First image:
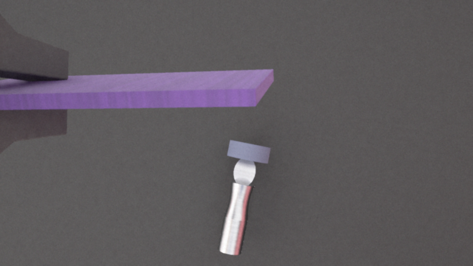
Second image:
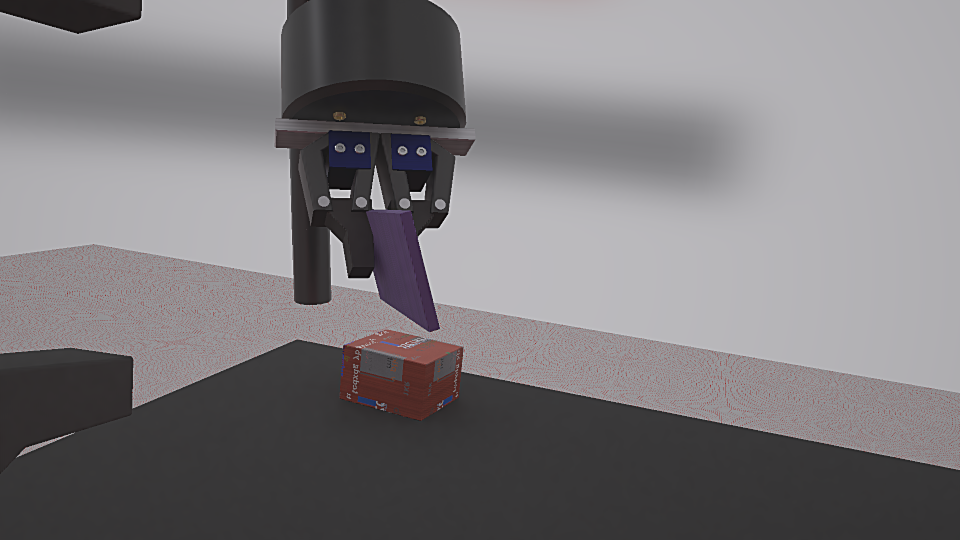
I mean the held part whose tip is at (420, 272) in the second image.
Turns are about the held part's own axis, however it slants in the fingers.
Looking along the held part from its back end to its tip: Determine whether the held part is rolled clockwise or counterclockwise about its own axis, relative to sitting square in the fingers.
Clockwise
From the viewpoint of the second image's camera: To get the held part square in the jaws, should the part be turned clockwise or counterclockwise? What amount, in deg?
15° clockwise
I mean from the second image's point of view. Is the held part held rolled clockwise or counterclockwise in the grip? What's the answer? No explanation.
Counterclockwise
